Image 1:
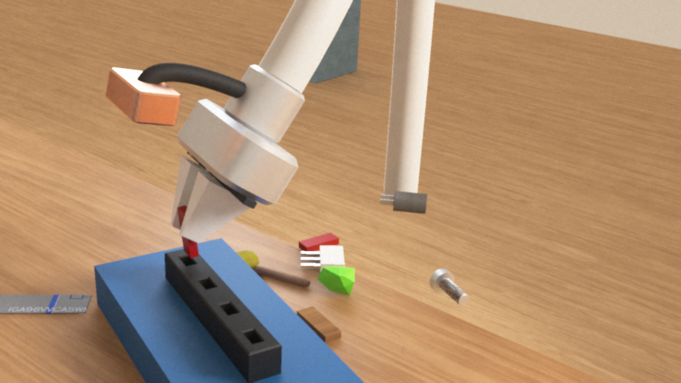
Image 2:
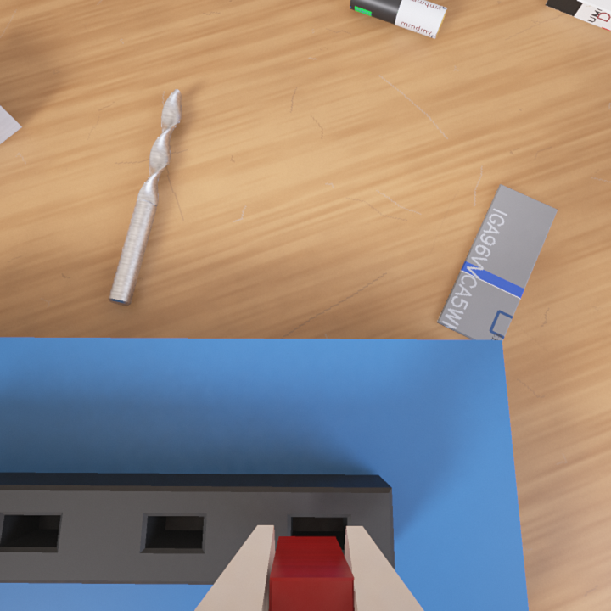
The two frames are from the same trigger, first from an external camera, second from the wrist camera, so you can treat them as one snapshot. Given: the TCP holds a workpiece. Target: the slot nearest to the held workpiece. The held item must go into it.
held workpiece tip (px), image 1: (191, 253)
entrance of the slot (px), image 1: (187, 260)
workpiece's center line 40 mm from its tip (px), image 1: (184, 210)
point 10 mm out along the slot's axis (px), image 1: (187, 249)
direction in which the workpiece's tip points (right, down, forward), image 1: [0.05, 0.90, 0.44]
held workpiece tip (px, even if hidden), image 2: (306, 551)
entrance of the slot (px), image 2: (319, 534)
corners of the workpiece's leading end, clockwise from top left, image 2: (280, 538), (333, 538), (333, 565), (280, 565)
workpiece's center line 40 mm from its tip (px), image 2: (311, 600)
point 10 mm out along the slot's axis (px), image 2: (320, 545)
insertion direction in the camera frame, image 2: [0.00, 0.23, 0.97]
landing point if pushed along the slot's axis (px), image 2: (306, 543)
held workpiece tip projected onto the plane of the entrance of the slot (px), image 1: (191, 261)
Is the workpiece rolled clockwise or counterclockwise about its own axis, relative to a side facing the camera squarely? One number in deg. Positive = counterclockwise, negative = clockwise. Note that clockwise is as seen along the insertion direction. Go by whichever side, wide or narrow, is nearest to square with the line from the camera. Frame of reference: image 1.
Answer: 18
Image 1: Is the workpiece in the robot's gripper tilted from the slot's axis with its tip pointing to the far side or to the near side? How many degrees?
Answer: far side, 1°
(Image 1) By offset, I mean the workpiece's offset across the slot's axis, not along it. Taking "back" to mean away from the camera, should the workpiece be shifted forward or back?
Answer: back
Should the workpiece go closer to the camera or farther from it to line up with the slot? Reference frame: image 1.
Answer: Farther
